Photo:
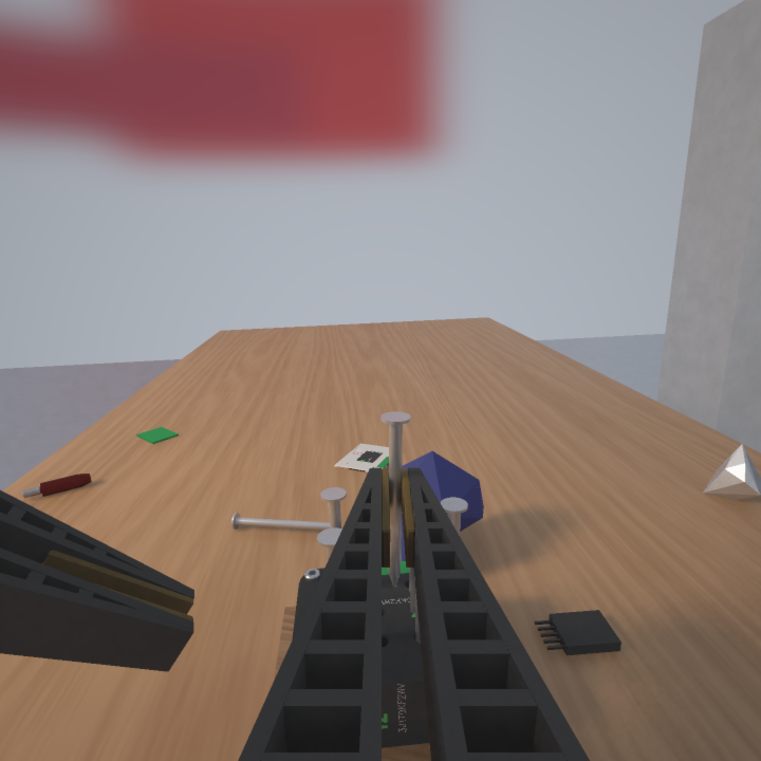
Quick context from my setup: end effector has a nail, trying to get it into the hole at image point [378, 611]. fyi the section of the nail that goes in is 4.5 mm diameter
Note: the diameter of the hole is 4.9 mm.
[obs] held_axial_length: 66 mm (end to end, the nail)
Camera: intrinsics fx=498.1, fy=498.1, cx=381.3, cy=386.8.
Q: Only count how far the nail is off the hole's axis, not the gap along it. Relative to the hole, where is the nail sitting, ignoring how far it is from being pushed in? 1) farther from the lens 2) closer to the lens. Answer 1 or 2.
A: 2
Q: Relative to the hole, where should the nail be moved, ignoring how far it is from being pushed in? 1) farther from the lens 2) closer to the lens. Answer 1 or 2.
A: 1
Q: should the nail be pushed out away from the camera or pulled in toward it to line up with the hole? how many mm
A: pushed out away from the camera, 3.9 mm
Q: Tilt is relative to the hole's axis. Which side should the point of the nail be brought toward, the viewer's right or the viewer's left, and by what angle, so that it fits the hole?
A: The viewer's right, 2°
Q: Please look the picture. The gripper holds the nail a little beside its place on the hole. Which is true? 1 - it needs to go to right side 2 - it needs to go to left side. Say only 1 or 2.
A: 2
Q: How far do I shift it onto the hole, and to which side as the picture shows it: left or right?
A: 6.3 mm to the left
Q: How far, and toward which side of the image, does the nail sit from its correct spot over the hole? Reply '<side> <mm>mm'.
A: right 6.3mm
